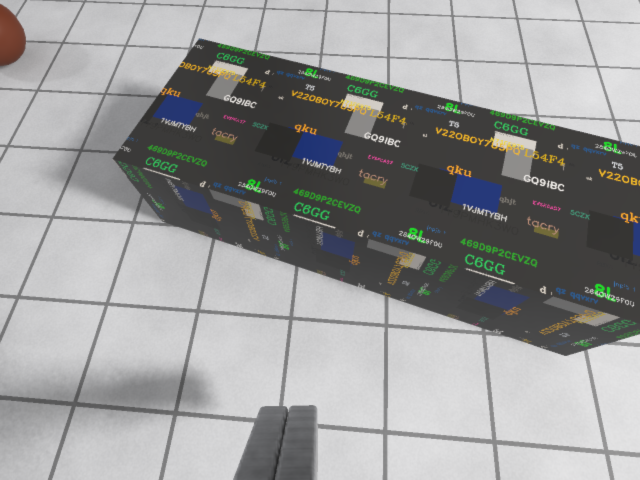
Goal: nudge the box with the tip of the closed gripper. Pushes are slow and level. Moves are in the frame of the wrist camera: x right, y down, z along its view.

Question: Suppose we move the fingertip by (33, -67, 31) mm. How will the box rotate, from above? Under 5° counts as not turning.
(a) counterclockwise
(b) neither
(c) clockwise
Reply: a
